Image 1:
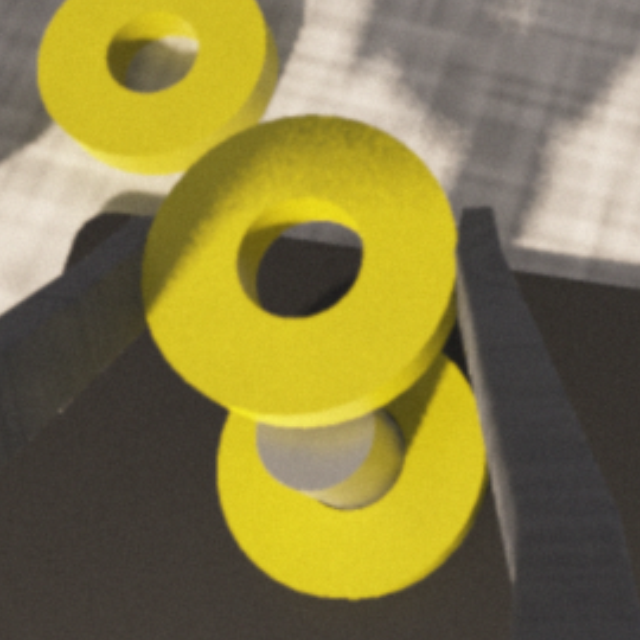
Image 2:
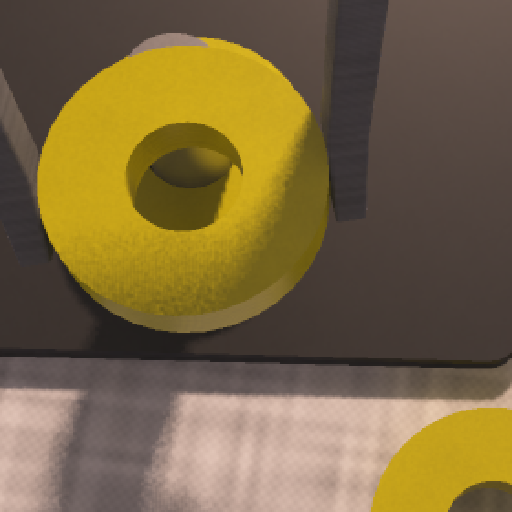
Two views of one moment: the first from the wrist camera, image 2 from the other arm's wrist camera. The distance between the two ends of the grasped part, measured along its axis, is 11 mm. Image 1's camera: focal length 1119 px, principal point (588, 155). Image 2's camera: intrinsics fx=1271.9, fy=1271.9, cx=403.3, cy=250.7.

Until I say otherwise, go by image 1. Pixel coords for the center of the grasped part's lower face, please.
(315, 276)

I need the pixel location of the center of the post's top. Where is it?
(315, 429)

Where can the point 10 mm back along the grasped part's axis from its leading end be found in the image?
(302, 259)

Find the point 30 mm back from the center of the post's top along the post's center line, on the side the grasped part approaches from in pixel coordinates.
(266, 396)

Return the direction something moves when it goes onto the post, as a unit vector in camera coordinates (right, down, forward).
[-0.01, 0.38, 0.93]

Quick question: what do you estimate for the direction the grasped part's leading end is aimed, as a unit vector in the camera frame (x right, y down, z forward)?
[-0.01, 0.38, 0.93]

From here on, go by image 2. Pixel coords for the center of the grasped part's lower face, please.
(191, 199)

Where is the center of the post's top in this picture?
(172, 78)

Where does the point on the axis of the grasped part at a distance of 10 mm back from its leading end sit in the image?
(185, 178)

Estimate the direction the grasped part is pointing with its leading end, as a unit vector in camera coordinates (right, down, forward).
[-0.04, 0.31, 0.95]

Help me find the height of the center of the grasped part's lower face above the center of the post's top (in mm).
1.7

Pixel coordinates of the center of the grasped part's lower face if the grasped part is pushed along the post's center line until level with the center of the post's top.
(192, 202)

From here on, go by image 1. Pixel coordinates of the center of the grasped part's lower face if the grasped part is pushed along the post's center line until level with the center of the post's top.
(318, 279)

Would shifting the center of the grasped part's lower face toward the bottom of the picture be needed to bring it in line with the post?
Yes

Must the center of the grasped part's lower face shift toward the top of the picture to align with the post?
No
